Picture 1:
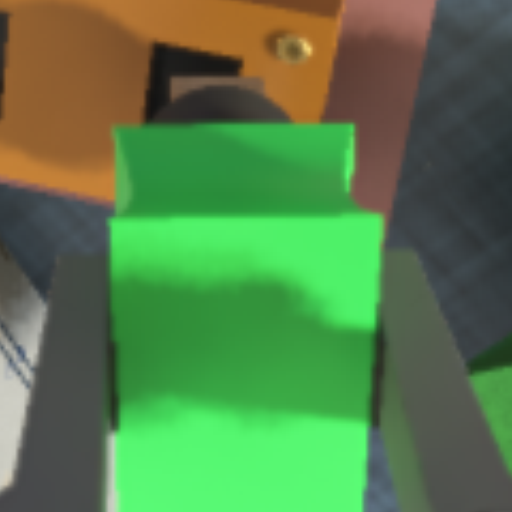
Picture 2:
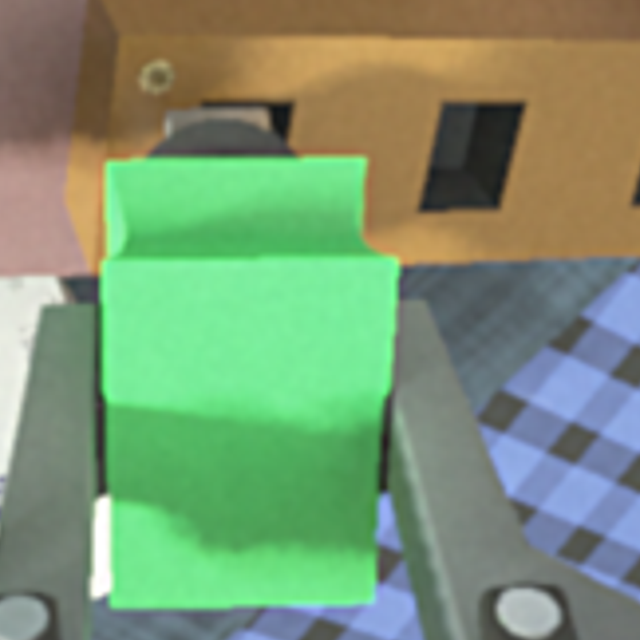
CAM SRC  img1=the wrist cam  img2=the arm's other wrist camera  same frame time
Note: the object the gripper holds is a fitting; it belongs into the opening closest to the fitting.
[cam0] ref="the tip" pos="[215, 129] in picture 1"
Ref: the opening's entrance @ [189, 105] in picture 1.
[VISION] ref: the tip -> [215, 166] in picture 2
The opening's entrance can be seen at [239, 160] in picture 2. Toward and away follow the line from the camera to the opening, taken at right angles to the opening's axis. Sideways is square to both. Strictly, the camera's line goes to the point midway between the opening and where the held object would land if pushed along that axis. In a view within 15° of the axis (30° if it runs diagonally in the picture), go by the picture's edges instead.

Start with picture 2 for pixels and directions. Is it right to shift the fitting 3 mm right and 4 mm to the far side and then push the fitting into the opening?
No. Swing the fitting's tail end 11 deg right and 8 deg to the far side, pivoting on its tip. Roll it 7 deg clockwise, as seen from its tail end. Then make that move, and push it straight in.

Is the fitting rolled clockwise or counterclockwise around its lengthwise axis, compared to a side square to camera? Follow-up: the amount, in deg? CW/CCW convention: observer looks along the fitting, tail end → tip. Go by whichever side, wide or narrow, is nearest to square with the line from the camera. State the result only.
6 deg clockwise
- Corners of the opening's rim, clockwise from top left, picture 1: [152, 40], [243, 58], [226, 169], [138, 150]
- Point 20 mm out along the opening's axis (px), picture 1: [161, 167]
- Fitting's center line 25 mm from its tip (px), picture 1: [225, 221]
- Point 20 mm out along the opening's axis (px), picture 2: [285, 237]
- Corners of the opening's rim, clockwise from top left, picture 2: [201, 100], [296, 100], [275, 216], [183, 218]
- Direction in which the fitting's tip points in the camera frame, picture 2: [-0.02, -0.39, 0.92]
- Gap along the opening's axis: 4 mm
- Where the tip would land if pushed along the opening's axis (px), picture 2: [208, 153]
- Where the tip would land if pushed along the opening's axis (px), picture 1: [219, 118]

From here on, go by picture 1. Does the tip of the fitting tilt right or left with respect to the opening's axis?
Left

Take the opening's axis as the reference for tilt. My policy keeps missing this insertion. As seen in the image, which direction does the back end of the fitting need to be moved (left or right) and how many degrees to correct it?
Left, 13 degrees
